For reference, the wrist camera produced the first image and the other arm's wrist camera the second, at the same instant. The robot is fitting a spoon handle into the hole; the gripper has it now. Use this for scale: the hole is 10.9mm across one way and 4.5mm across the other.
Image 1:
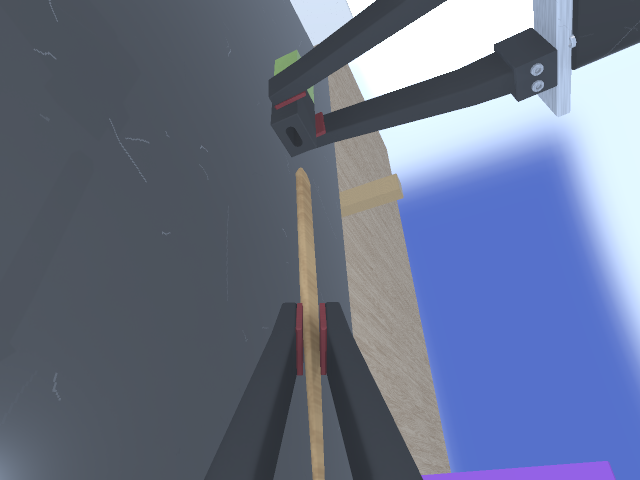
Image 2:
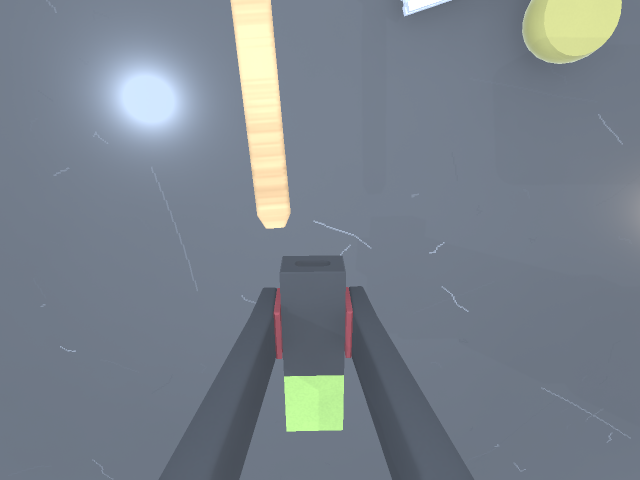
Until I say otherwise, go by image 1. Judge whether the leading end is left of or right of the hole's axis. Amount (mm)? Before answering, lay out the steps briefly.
Leading end at x=302, y=172, hole at x=294, y=136
Gap along the axis ≈ 11.1 mm
Pushed straight in, it lands at x=302, y=156
Its miss has a component of 7.8 px right
Scale that way ≈ 2.27 px/mm
Offset = 7.8 / 2.27 = 3.4 mm
=> right, 3.4 mm
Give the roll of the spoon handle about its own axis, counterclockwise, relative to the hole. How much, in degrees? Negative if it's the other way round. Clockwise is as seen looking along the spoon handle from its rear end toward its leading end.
+1
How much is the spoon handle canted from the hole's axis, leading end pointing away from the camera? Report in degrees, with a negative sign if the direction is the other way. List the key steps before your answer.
Leading end at x=302, y=172
50 mm back along its center line: x=307, y=268
If it were straight, that would be at x=304, y=264
The difference has a component of 4.6 px away from the camera
At about 1.69 px/mm, that's 4.6 / 1.69 = 2.7 mm
Its rear end leans asin(2.7 / 50) = 3° that way, so its leading end points toward the camera
=> -3
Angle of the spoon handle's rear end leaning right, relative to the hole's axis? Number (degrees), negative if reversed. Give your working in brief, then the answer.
Leading end at x=302, y=172
50 mm back along its center line: x=307, y=268
If it were straight, that would be at x=304, y=264
The difference has a component of 3.4 px right
At about 2.82 px/mm, that's 3.4 / 2.82 = 1.2 mm
Its rear end leans asin(1.2 / 50) = 1° that way, so its leading end points left
=> +1
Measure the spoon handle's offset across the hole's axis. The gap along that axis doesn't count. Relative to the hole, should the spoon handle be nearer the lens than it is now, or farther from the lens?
Nearer
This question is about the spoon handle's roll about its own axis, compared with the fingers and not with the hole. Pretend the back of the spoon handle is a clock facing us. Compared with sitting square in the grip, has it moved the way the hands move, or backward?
It has moved backward, 26°.
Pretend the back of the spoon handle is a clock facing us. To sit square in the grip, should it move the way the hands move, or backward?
It should move the way the hands move, 26°.
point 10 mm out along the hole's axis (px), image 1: x=294, y=151
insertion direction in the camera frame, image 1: [-0.04, -0.76, 0.65]
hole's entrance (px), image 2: x=312, y=263
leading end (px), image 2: x=275, y=227
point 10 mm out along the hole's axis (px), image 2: x=312, y=231
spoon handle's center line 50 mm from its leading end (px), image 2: x=254, y=37
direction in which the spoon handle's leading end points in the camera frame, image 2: [0.06, 0.94, 0.35]
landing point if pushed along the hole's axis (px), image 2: x=277, y=261
